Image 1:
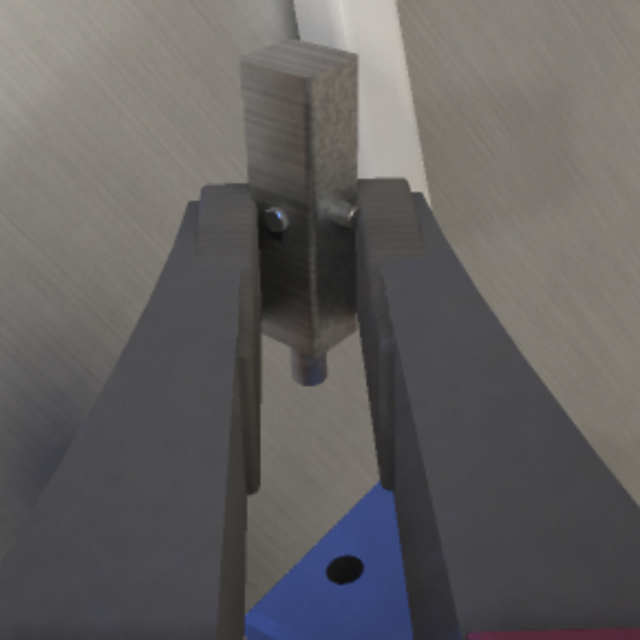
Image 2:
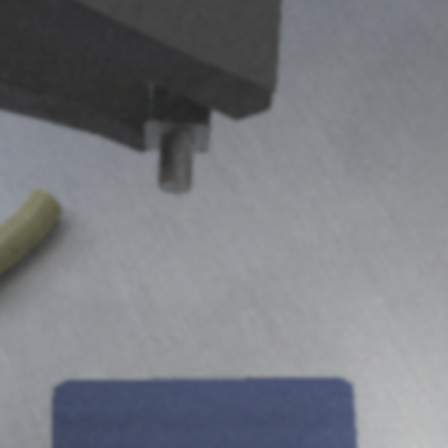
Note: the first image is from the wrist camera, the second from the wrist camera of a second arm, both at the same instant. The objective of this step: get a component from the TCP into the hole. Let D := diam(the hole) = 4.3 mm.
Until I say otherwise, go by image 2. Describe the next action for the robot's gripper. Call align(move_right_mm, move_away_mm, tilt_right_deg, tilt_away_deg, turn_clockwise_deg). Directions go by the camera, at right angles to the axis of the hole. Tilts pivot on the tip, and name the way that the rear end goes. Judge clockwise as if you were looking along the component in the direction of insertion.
align(-0.9, 0.5, -5, 8, 0)
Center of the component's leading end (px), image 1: (309, 375)
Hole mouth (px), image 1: (344, 569)
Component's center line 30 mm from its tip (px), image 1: (300, 105)
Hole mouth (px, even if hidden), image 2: (170, 417)
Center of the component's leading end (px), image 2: (174, 188)
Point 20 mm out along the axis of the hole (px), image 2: (166, 234)
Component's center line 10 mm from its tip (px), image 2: (180, 98)
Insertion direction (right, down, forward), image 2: [0.02, 0.95, -0.30]
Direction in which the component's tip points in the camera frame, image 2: [-0.07, 0.98, -0.16]
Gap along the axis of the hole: 25 mm
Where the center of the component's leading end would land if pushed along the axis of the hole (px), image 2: (179, 416)
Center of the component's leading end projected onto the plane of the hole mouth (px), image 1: (353, 566)
